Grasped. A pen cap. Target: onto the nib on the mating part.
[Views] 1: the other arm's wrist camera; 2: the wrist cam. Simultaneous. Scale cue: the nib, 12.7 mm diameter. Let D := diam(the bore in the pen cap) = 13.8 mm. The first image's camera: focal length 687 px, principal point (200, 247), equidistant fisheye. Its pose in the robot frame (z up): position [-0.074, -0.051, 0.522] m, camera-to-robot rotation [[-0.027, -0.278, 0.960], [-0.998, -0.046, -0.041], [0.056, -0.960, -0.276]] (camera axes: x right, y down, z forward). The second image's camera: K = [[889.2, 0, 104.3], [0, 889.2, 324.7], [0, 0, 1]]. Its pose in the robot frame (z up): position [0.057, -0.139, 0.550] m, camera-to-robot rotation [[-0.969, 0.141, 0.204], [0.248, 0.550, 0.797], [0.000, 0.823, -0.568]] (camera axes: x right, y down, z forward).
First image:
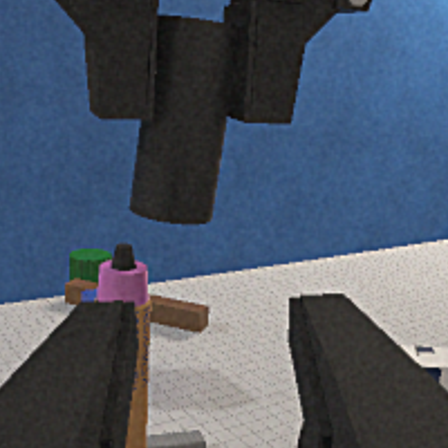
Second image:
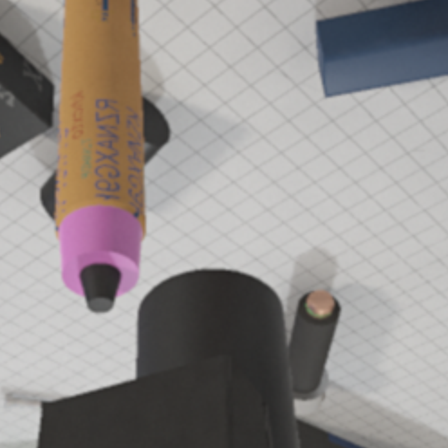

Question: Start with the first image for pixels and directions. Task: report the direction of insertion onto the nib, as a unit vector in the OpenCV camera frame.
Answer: [-0.06, 0.96, 0.28]
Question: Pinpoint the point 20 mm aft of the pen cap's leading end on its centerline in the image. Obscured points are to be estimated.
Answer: (183, 120)
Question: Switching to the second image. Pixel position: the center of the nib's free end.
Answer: (100, 305)
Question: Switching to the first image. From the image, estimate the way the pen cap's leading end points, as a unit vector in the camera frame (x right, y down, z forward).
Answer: [-0.14, 0.96, 0.25]
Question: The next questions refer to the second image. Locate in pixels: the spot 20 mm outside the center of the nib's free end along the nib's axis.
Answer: (99, 430)
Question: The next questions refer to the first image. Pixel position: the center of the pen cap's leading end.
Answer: (170, 214)
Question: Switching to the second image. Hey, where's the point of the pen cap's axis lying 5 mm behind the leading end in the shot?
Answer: (211, 348)
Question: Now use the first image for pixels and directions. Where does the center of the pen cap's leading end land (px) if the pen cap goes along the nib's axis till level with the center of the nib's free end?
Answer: (168, 268)
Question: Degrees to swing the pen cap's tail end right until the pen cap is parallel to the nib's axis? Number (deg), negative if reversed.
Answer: -5
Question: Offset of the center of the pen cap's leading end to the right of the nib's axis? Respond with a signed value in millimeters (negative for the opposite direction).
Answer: 10
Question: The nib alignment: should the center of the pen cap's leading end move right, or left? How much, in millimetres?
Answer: 10 mm left
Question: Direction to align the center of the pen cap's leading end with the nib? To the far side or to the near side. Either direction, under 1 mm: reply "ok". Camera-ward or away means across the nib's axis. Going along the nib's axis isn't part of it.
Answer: far side
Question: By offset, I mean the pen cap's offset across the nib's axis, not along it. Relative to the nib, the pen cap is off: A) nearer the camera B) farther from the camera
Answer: A
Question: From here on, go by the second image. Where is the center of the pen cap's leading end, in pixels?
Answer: (209, 316)
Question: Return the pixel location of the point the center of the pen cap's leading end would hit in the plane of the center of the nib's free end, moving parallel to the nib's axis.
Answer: (203, 239)
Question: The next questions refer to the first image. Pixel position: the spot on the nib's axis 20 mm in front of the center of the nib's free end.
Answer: (126, 162)
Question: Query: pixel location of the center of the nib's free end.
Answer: (123, 245)
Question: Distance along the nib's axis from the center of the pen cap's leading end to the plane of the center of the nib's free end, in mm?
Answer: 12 mm
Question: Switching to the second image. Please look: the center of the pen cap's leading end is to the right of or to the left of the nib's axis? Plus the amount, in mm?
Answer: 14 mm right
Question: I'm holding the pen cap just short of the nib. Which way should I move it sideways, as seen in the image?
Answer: Left.
